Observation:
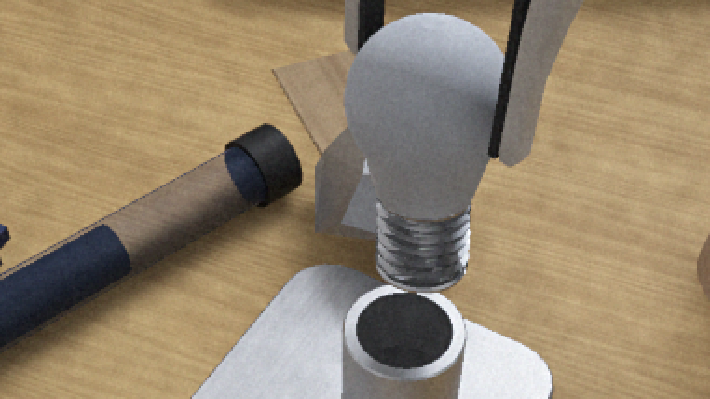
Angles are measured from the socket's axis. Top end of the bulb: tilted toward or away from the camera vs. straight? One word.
away
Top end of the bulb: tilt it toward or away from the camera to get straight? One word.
toward
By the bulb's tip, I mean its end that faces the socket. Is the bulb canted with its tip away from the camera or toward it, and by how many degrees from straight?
Tip toward the camera, 9°
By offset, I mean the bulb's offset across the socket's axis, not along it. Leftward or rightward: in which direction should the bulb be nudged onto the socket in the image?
Leftward
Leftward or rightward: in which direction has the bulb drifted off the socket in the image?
Rightward
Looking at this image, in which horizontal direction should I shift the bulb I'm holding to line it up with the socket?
To the left.
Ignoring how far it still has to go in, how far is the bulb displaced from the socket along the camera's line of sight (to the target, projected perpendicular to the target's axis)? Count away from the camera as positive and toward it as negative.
+2.8 mm
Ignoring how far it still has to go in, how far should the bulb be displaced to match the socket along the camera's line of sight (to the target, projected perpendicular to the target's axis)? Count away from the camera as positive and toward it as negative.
-2.8 mm
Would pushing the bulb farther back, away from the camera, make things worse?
Yes
